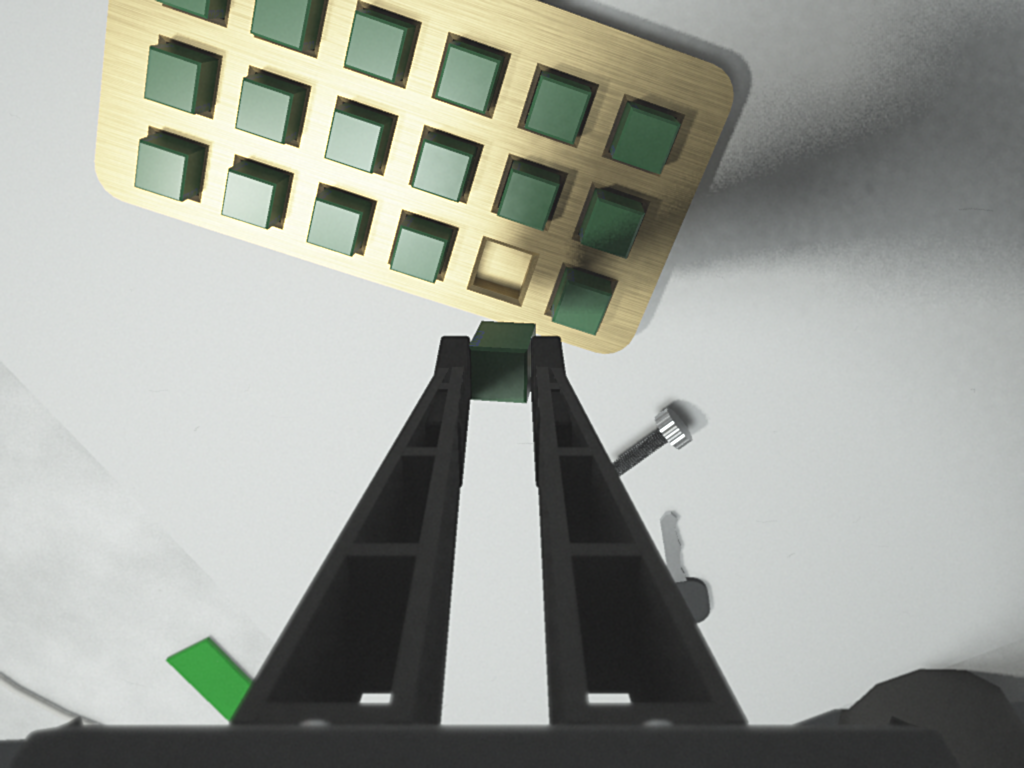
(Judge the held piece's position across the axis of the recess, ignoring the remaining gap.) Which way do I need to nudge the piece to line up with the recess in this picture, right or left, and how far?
Left, 5.5 mm
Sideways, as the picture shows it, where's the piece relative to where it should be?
Too far right
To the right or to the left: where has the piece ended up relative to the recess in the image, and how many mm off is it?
To the right, 5.5 mm
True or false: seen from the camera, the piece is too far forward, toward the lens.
False
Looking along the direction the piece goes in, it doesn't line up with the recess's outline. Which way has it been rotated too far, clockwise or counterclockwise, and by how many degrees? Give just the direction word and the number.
counterclockwise 18
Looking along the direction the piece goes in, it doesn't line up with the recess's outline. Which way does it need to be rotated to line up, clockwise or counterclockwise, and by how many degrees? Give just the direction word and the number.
clockwise 18
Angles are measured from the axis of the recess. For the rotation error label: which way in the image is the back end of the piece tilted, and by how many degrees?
Left, 5°
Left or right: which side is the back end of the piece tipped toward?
Left
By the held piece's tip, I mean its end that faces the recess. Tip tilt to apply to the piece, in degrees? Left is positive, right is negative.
+5°
